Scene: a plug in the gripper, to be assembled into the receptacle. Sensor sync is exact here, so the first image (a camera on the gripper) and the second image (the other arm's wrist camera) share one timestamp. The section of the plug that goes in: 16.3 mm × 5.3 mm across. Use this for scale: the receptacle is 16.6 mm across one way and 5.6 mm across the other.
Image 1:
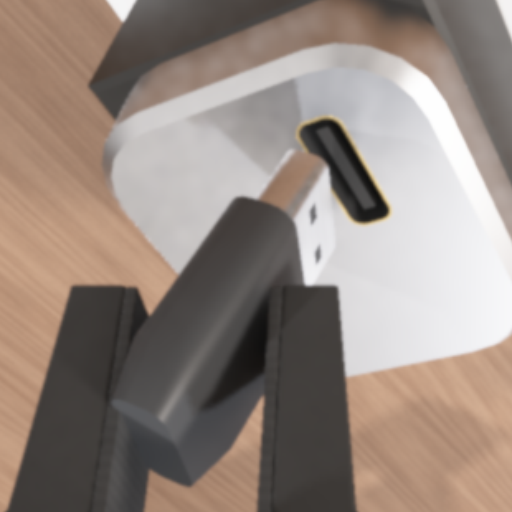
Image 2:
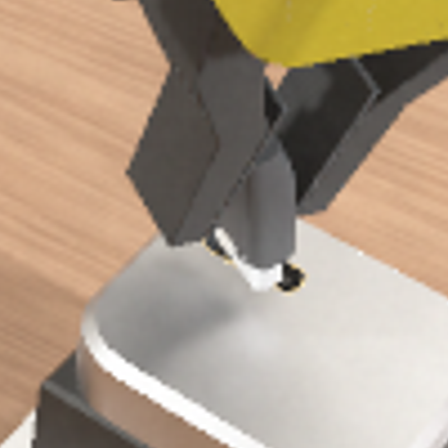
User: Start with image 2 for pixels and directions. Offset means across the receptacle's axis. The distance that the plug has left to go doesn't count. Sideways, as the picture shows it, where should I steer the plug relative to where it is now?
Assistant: Further right
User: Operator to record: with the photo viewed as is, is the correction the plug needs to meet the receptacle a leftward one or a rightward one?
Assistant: Rightward
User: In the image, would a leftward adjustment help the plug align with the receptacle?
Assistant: No
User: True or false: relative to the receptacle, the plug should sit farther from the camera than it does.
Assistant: True
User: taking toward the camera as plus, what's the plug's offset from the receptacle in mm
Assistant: +2.7 mm
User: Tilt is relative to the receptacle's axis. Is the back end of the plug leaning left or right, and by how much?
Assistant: Left, 8°
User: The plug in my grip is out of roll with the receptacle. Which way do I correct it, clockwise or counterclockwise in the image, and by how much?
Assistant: Counterclockwise, by 26°.
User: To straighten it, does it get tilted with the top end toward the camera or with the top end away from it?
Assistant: Top away
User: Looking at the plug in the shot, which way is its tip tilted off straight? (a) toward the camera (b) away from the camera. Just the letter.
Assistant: b
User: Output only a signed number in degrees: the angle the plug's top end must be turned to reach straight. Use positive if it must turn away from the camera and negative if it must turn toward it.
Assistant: 16
